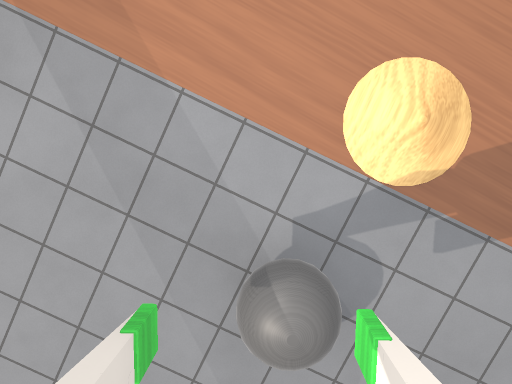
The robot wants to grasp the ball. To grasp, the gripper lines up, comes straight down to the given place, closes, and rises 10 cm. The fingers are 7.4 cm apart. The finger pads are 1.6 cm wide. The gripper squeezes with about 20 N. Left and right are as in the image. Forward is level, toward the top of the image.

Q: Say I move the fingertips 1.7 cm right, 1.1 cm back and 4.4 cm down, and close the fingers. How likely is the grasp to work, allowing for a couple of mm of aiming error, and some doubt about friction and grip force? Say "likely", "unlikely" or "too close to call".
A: likely

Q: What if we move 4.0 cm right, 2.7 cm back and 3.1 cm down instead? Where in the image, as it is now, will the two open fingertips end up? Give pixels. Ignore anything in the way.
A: [264, 349] and [422, 353]

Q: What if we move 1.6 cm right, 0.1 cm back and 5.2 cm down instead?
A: [218, 278] and [358, 281]

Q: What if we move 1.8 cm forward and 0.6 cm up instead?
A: [150, 288] and [361, 293]

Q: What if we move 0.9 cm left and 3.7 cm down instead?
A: [163, 288] and [315, 292]

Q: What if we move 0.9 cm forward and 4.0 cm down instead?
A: [183, 269] and [333, 272]

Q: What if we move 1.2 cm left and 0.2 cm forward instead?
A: [126, 320] and [323, 326]

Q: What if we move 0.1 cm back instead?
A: [158, 330] and [355, 335]
